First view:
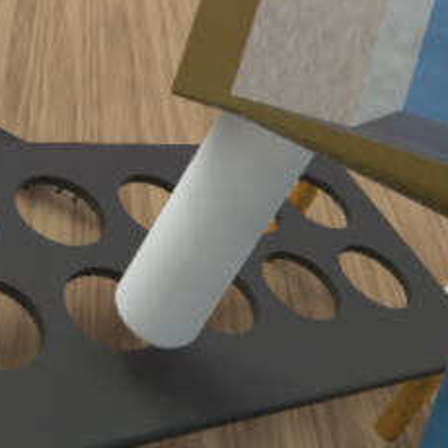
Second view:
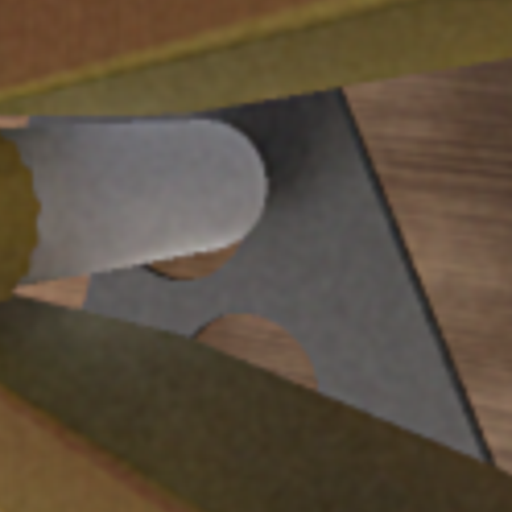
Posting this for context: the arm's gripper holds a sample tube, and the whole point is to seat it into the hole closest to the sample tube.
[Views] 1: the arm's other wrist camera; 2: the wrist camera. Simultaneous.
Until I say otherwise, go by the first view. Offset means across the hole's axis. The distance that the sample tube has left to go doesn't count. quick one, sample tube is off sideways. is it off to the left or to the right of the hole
to the right

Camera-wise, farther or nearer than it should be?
Nearer

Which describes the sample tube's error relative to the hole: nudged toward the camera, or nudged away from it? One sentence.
It's nudged toward the camera.
